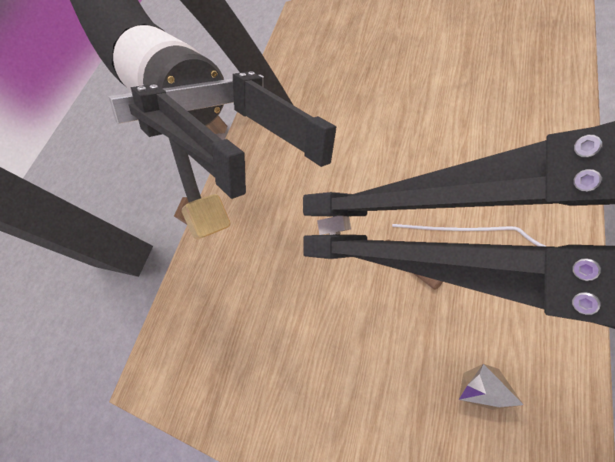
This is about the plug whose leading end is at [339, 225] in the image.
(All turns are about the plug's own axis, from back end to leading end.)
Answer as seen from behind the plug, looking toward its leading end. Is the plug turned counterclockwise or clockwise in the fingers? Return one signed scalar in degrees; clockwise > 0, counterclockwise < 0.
-11

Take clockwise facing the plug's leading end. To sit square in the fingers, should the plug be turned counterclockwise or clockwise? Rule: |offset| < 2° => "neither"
Counterclockwise
